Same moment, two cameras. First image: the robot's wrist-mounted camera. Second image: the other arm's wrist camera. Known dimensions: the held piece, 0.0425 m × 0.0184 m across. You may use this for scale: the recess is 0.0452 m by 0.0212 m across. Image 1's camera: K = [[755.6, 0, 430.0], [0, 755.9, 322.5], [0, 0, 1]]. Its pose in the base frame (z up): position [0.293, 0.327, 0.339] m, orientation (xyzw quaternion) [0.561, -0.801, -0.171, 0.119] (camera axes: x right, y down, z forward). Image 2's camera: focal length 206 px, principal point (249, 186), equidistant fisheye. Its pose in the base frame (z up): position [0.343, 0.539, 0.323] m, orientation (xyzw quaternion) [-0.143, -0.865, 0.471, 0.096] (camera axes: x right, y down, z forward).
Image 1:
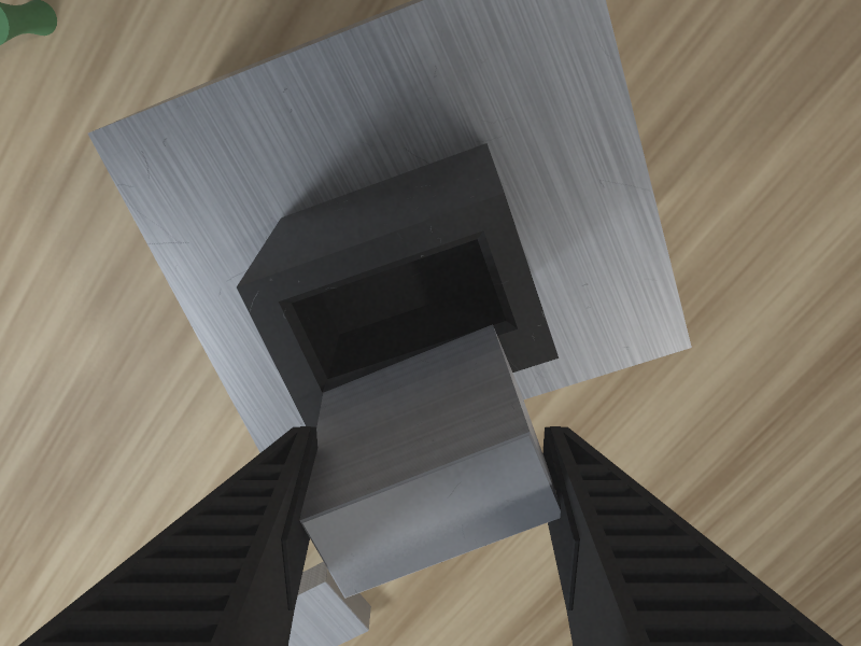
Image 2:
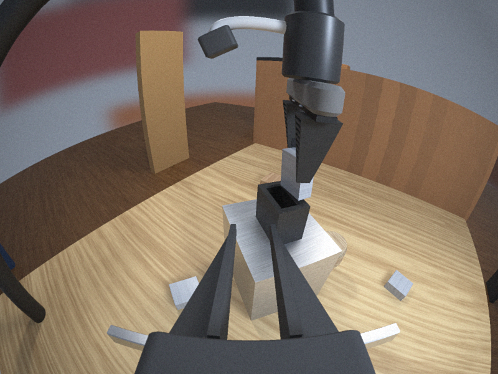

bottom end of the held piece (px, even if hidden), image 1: (422, 391)
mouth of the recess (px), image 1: (399, 315)
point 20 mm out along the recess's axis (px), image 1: (395, 354)
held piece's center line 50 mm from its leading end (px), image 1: (433, 518)
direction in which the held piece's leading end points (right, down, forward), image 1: [-0.05, -0.36, 0.93]
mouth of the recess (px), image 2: (281, 195)
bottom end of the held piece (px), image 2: (294, 190)
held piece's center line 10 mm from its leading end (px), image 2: (295, 183)
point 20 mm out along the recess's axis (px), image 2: (283, 181)
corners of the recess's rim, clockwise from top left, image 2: (266, 186), (280, 184), (297, 203), (282, 207)
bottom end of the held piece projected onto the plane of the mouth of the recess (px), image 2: (294, 192)
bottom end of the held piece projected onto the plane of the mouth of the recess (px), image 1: (422, 384)
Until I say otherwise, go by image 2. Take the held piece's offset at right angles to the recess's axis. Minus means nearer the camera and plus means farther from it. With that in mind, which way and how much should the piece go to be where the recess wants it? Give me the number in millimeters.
-9.5 mm
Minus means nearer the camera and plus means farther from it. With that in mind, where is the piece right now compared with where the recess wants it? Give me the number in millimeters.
+9.5 mm
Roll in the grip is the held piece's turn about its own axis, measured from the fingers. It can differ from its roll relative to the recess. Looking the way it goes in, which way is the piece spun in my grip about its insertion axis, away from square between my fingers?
Counterclockwise
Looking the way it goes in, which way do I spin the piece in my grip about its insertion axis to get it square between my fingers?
Clockwise
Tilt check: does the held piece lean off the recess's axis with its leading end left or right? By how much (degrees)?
right, 4°
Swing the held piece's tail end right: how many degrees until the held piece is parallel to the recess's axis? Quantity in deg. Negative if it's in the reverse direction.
4
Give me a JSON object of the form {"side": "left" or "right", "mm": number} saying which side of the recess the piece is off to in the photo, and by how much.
{"side": "right", "mm": 16.2}
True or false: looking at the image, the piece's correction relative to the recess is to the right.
False
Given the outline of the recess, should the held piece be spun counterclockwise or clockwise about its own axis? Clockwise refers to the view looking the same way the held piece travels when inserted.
clockwise
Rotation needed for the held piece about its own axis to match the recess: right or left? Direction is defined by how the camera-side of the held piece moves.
left
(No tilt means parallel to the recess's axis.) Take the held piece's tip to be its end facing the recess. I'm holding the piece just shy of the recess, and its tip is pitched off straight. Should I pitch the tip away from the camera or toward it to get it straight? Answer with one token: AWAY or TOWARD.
AWAY
